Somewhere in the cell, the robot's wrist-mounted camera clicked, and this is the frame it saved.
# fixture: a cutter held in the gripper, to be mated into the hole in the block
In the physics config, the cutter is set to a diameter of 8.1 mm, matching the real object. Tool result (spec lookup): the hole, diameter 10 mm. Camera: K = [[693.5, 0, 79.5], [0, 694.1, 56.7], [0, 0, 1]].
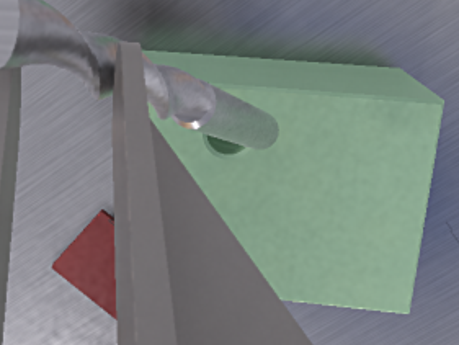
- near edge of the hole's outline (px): (222, 115)
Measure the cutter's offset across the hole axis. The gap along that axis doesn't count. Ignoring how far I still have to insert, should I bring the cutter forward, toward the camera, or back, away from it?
I should bring it back.
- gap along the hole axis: 13 mm
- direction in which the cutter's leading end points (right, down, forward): [0.49, 0.20, 0.85]
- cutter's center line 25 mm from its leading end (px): (222, 115)
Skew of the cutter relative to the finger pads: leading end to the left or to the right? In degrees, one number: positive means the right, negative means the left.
31
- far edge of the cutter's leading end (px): (262, 146)
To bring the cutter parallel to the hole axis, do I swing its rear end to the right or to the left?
right
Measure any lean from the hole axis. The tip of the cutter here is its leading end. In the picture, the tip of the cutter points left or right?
right
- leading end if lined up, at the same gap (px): (233, 154)
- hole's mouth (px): (229, 135)
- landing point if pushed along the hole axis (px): (253, 112)
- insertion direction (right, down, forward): [0.13, -0.21, 0.97]
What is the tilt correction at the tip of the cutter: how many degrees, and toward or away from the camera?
29° toward the camera
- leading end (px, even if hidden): (260, 130)
